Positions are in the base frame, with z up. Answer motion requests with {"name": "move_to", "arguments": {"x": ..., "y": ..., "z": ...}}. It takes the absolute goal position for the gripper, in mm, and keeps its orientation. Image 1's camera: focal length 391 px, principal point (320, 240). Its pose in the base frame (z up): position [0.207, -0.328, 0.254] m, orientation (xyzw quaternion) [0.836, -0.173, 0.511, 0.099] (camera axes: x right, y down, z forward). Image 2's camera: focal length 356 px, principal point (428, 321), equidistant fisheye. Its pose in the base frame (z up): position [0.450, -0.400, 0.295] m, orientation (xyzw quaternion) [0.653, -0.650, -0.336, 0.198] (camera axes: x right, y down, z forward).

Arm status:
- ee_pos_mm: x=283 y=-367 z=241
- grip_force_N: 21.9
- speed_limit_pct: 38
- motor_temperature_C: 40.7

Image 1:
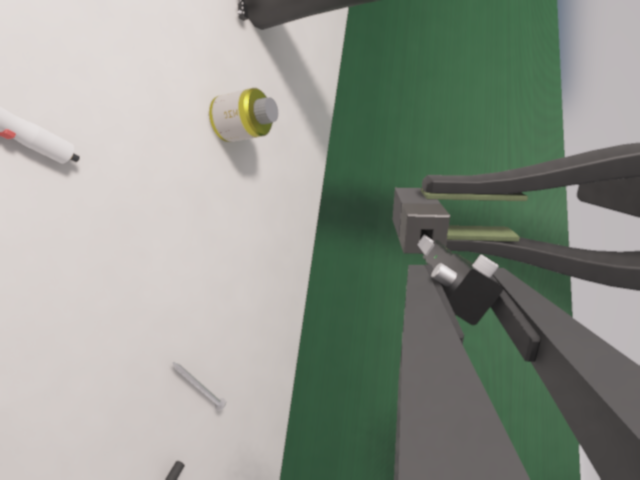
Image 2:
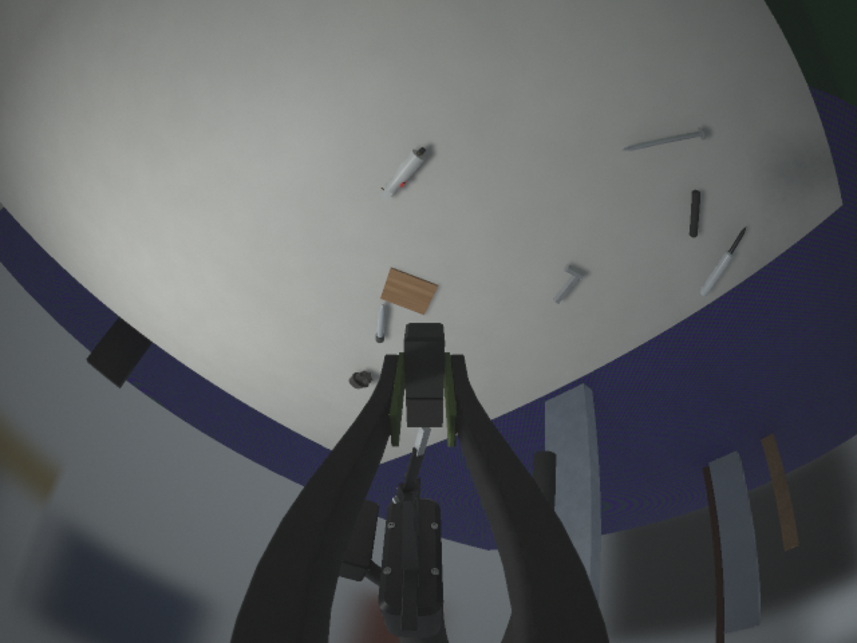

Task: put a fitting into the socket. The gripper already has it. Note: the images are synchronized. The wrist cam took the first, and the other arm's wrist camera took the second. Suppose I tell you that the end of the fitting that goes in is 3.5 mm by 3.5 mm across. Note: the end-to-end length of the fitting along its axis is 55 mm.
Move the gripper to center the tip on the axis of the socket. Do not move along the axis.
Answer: {"name": "move_to", "arguments": {"x": 284, "y": -367, "z": 242}}
